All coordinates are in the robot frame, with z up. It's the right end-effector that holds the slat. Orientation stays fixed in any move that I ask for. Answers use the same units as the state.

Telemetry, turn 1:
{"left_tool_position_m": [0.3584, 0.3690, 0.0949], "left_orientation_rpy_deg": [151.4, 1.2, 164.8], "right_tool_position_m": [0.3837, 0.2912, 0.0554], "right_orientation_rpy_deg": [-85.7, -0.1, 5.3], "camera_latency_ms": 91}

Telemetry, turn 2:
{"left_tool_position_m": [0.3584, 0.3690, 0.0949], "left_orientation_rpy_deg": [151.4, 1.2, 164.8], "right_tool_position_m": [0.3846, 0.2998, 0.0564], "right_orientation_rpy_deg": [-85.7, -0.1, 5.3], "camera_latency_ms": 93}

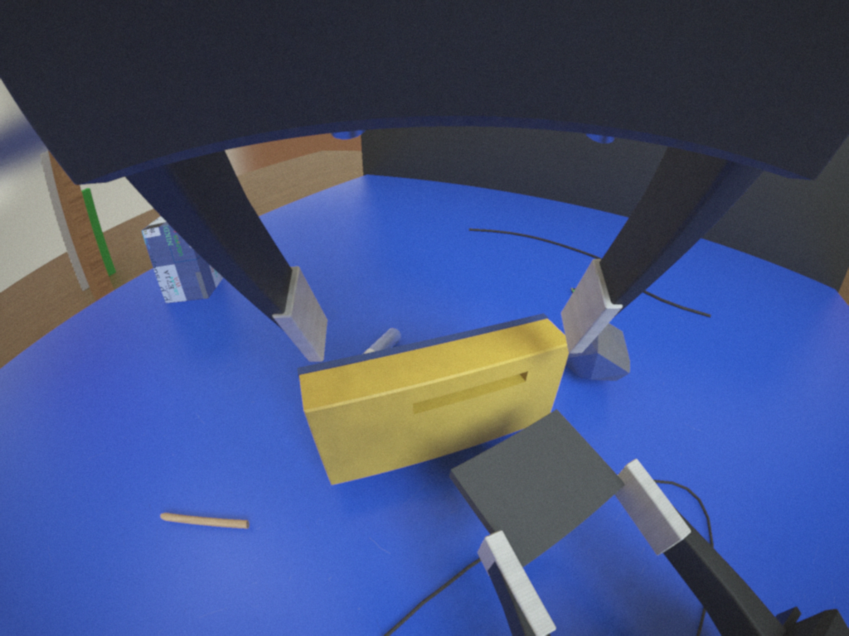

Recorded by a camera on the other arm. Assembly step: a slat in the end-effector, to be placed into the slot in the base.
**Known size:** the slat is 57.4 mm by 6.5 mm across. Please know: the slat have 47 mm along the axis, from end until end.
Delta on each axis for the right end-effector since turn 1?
[0.0009, 0.0086, 0.0010]
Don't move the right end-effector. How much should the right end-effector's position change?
[0.0000, 0.0000, 0.0000]
